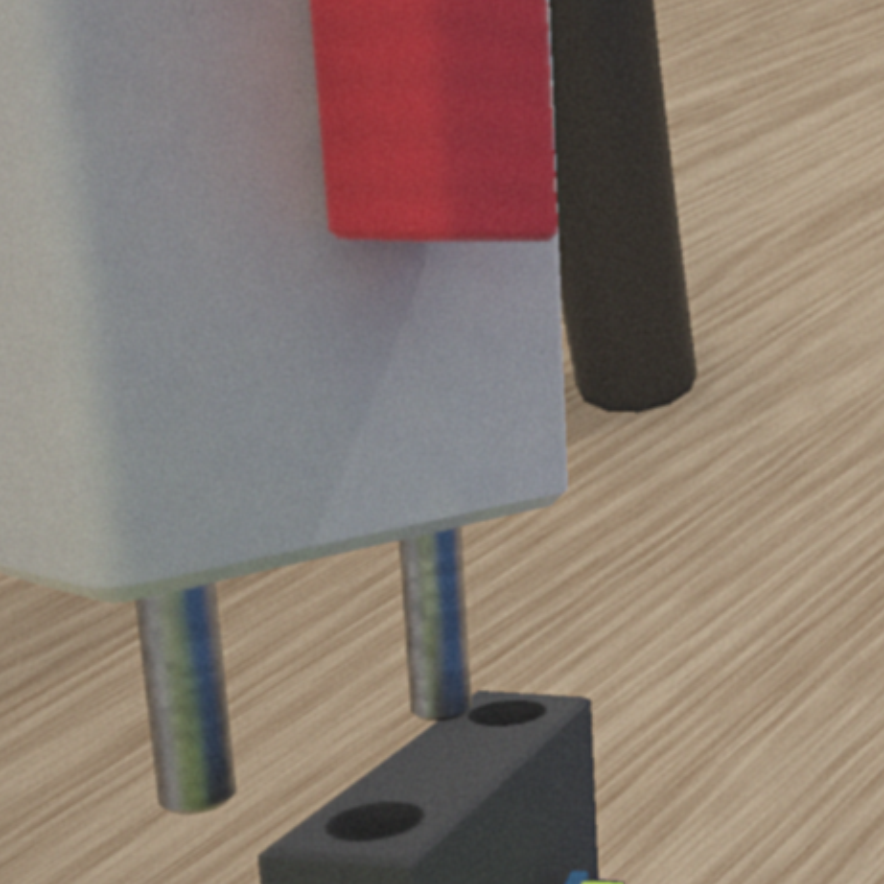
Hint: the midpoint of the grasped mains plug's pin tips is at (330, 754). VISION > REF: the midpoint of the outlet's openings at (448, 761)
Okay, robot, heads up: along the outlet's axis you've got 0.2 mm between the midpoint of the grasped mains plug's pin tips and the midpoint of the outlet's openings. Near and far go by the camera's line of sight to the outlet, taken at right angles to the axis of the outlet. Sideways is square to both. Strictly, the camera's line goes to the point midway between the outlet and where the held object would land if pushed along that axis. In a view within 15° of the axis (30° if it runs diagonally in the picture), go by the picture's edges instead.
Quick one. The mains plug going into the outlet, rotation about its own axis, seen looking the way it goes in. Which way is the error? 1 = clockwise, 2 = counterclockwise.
1
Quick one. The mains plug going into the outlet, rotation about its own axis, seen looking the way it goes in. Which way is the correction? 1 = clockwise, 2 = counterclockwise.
2
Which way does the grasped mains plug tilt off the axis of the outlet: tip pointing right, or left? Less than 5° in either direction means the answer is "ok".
ok
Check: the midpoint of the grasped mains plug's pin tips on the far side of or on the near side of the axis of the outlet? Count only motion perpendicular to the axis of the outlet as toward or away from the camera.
far side
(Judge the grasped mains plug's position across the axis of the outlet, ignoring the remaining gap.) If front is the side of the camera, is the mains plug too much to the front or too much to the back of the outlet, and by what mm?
Too much to the back, 3.6 mm.
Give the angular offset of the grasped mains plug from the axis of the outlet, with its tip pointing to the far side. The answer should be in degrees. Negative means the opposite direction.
0
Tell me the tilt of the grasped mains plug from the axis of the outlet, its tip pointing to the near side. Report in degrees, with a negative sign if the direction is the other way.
0
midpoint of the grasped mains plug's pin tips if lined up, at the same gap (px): (447, 758)
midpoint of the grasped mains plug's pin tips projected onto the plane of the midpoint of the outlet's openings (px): (331, 757)
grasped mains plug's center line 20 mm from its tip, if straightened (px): (305, 467)
